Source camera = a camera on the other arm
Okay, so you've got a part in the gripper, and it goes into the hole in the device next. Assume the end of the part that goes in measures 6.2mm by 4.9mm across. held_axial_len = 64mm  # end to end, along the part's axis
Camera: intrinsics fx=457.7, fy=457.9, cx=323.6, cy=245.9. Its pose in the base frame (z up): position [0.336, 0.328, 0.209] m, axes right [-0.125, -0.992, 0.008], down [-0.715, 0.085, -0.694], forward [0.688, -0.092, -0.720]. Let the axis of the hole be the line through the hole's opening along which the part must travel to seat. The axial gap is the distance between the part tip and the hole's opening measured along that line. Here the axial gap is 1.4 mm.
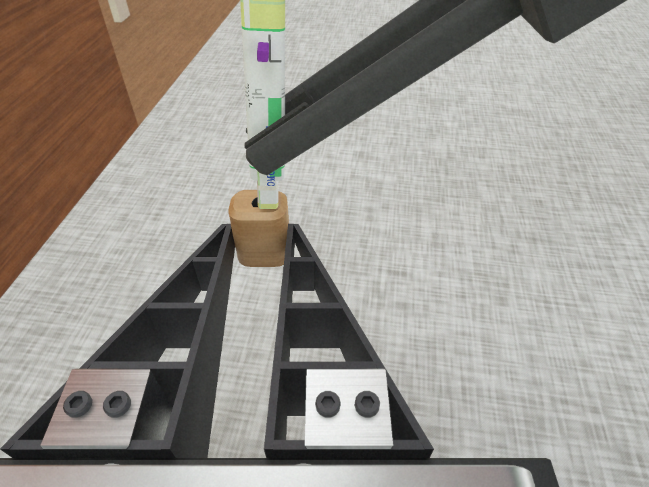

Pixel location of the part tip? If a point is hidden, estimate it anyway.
(268, 205)
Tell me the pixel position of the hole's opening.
(262, 202)
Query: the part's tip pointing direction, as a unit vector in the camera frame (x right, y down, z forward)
[-0.06, 0.76, 0.65]
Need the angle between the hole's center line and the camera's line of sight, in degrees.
50 degrees
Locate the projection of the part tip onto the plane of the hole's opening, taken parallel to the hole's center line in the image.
(268, 209)
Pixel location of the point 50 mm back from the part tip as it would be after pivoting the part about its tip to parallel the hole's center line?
(248, 36)
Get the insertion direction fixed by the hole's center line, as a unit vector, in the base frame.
[0.00, -0.01, -1.00]
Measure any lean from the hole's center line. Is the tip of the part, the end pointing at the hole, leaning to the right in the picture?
No
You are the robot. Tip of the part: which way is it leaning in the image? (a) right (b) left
b
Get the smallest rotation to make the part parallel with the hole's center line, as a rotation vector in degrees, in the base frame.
[-4, -5, 0]
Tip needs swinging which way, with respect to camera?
Away from the camera.
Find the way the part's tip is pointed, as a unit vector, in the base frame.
[-0.09, 0.06, -0.99]
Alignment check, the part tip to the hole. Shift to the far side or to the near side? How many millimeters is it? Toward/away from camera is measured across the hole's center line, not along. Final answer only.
far side, 3.3 mm
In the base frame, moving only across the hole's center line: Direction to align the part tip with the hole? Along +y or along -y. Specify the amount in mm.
+y, 1.7 mm
